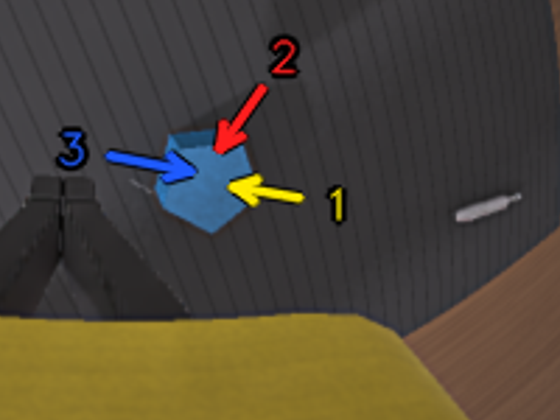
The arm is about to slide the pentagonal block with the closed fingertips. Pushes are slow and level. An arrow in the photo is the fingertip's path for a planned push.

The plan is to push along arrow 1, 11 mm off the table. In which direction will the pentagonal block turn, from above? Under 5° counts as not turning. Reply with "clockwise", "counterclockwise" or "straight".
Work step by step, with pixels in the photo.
The push goes from (299, 197) to (233, 186).
In the photo, it goes mostly left.
The center of mass is at (205, 177).
The push's line passes through the center of mass.
Pushing left, through the center of mass, slides it with almost no turn.
Answer: straight
